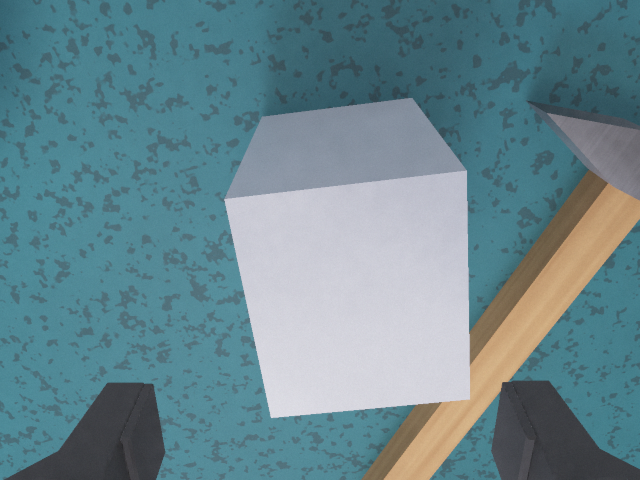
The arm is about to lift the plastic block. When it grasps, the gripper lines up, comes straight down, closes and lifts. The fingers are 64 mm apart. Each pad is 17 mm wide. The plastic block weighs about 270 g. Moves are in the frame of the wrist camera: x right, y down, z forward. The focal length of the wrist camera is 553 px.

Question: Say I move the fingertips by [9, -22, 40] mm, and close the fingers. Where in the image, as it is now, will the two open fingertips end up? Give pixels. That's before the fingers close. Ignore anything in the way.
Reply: [239, 286] and [482, 284]

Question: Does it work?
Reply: Yes

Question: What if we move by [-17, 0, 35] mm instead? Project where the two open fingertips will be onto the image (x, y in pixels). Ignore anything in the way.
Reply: [134, 373] and [385, 372]

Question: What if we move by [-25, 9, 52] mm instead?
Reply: [126, 391] and [350, 390]
